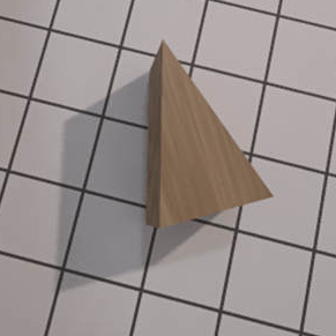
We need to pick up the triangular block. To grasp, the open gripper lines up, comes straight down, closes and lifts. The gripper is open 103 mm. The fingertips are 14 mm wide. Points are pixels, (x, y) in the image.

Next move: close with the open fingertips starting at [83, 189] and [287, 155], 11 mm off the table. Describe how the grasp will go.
It's held firmly, and lifts cleanly.
